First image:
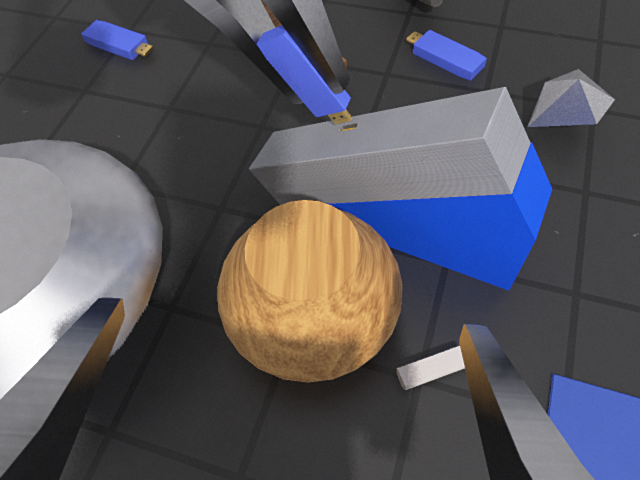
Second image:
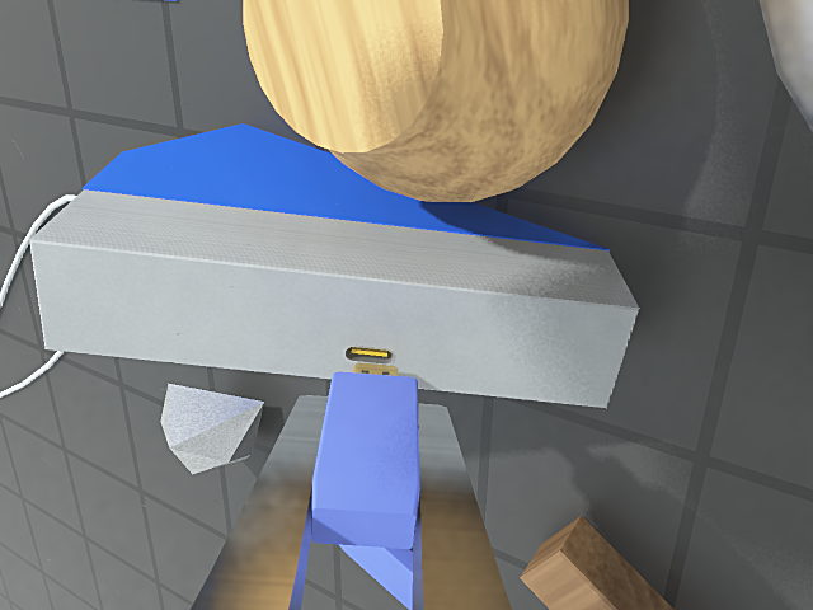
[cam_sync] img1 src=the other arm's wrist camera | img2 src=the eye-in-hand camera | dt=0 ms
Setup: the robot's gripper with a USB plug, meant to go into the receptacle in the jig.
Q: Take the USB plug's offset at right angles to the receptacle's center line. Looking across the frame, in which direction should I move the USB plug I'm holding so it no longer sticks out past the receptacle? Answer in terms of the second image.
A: To the left.
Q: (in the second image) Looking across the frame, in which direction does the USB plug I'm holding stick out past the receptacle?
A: To the right.
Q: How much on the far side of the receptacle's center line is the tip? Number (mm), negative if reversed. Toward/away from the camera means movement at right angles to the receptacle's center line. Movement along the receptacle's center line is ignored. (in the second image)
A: 1.5
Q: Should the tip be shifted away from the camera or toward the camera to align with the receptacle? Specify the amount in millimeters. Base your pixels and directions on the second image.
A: Toward, 1.5 mm
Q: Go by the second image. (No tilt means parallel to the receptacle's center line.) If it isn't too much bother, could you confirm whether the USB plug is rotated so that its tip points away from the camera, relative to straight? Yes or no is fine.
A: Yes
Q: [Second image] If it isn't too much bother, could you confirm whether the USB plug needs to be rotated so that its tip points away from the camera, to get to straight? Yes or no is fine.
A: No
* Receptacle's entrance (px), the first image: (348,127)
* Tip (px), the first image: (343,120)
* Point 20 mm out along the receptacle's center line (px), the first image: (319,85)
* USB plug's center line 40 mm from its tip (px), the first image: (277,38)
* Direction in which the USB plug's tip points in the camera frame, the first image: [0.57, 0.54, 0.62]
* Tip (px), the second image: (375,369)
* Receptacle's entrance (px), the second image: (369,355)
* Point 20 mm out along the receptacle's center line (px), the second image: (362,424)
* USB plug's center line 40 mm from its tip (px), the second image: (364,516)
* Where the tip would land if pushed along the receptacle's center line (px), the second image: (376,363)
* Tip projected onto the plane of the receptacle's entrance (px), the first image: (346,125)
